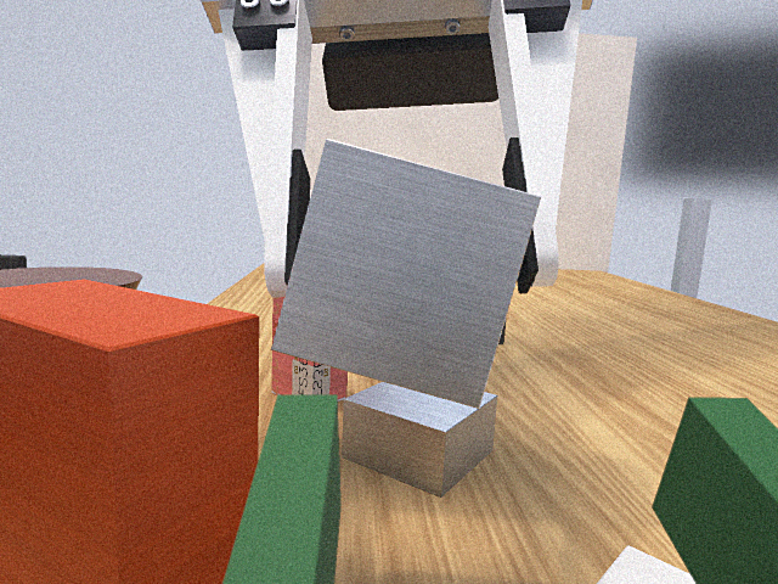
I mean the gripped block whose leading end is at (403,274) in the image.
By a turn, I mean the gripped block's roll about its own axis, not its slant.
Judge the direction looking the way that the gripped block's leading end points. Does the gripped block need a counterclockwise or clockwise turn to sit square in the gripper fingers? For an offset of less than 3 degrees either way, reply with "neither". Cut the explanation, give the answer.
clockwise
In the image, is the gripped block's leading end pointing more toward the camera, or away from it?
toward
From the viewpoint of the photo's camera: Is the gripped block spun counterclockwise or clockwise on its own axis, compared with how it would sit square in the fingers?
clockwise
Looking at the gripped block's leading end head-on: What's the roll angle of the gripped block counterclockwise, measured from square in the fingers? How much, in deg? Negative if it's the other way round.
-18
